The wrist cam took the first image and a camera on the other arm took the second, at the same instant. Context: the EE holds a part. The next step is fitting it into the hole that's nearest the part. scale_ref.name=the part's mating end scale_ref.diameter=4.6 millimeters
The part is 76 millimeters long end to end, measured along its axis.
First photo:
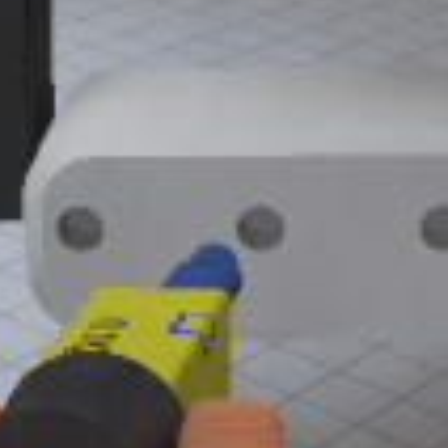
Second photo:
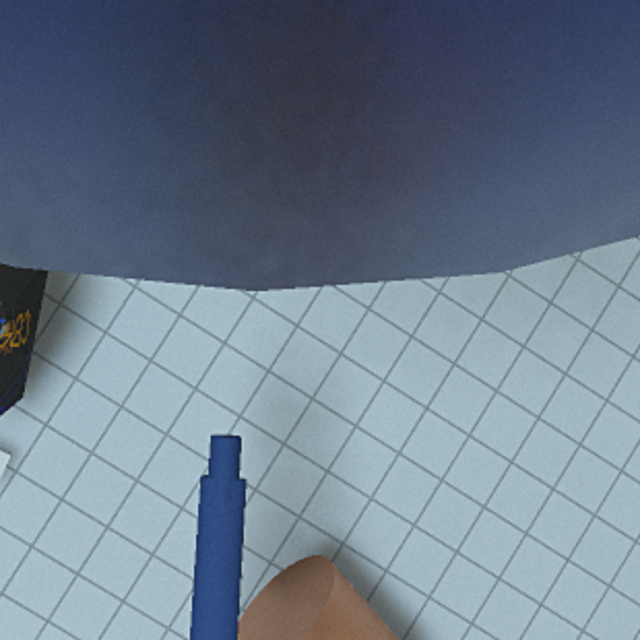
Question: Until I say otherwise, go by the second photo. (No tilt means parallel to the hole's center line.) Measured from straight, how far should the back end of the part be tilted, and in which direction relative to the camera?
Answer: 9°, away from the camera

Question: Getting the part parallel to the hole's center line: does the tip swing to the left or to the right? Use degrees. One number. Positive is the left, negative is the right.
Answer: +3

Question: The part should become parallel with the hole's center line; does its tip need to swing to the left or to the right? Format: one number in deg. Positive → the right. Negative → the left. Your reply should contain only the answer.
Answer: -3

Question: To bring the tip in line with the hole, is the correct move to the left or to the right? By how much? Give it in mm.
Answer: right, 2.6 mm

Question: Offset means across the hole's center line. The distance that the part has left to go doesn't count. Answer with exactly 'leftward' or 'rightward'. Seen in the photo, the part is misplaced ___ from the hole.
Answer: leftward

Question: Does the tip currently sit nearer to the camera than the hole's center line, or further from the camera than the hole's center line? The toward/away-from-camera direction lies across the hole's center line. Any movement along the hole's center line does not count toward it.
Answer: nearer

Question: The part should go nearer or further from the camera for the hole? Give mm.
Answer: Further, 5.8 mm.

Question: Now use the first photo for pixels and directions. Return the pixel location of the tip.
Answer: (214, 267)

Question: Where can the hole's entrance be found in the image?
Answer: (260, 228)

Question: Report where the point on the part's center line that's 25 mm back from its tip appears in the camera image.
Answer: (174, 327)

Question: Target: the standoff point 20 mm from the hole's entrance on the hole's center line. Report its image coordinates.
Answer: (248, 298)

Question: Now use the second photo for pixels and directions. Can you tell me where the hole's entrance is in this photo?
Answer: (245, 243)

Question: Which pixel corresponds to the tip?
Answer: (226, 435)

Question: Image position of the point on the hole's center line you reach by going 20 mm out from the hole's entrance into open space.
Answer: (244, 376)

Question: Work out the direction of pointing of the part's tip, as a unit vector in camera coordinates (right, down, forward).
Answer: [0.06, -0.97, 0.24]

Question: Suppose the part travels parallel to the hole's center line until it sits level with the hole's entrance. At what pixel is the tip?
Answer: (228, 246)

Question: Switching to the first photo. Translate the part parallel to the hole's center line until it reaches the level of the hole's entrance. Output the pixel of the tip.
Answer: (234, 175)
